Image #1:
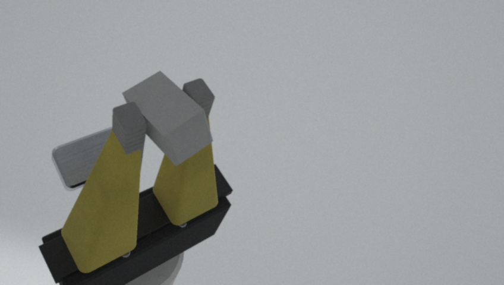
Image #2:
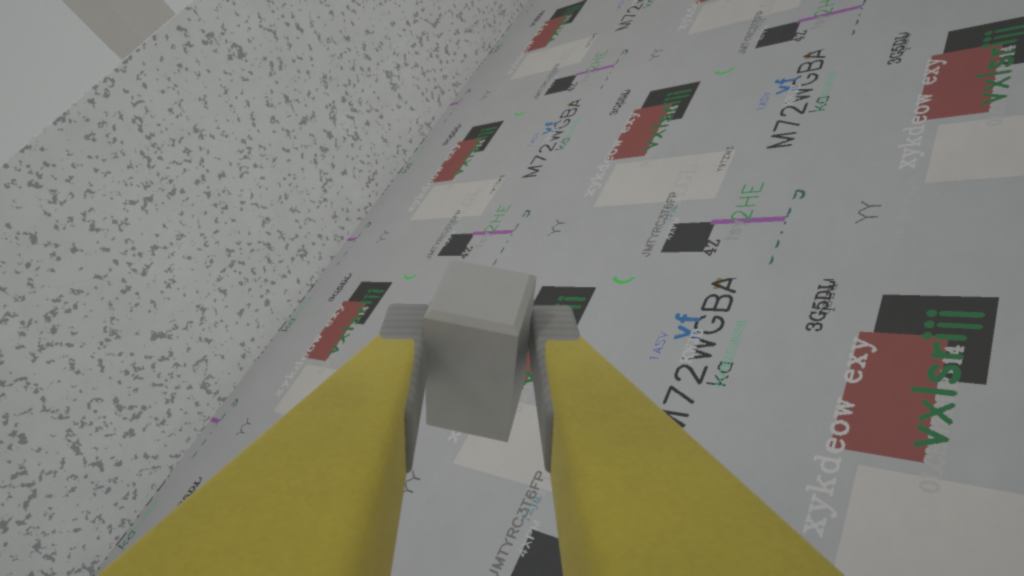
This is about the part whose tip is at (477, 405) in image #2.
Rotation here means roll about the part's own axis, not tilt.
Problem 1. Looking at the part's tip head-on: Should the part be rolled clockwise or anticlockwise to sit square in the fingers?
Clockwise
